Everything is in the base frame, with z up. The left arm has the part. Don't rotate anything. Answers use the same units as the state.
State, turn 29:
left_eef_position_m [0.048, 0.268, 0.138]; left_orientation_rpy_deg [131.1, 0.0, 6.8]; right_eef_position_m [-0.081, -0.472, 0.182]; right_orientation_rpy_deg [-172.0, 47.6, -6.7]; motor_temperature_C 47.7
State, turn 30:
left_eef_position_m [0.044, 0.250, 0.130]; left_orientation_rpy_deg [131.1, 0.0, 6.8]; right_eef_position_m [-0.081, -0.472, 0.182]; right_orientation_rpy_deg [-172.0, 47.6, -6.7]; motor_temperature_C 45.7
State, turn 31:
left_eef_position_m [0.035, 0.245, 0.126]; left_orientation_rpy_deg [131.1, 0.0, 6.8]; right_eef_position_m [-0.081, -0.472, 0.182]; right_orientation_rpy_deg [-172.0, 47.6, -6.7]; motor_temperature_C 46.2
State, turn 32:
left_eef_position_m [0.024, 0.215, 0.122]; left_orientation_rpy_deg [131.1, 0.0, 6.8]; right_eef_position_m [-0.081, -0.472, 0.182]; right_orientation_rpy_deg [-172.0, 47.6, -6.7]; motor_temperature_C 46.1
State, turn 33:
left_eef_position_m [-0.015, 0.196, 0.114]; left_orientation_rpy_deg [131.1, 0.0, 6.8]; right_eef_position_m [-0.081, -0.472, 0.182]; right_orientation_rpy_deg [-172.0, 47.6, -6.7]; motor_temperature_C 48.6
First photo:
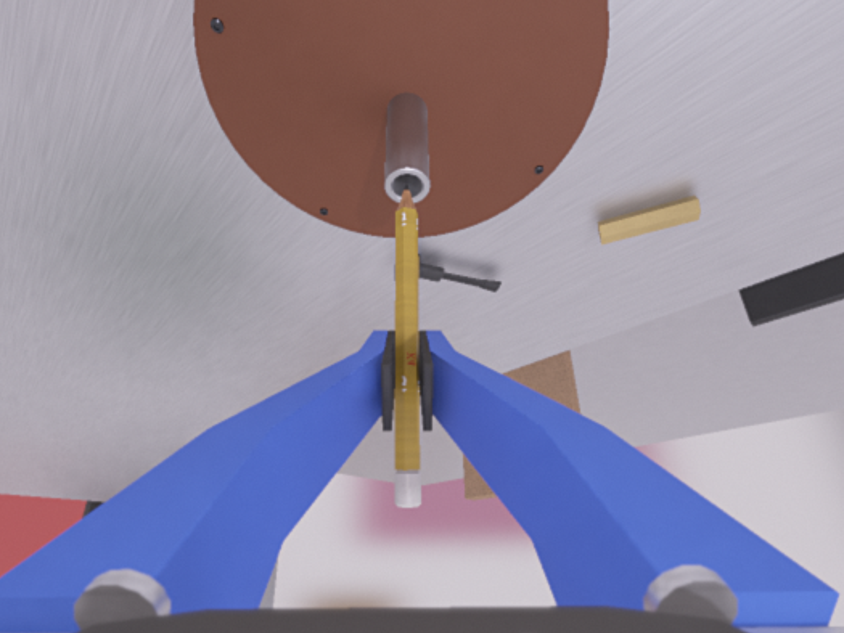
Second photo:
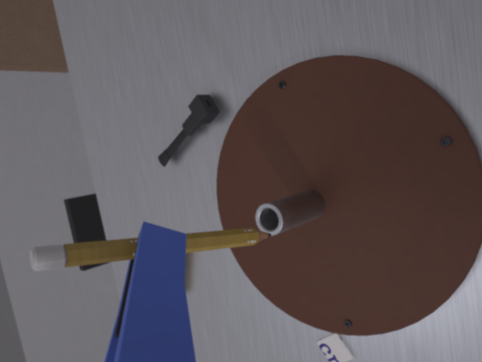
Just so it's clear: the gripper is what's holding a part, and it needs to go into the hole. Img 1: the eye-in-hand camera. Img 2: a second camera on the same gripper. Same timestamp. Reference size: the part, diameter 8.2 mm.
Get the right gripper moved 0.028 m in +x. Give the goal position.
[-0.053, -0.472, 0.182]
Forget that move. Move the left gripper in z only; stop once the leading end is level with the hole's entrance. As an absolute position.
[-0.015, 0.196, 0.106]
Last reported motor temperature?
48.6 C
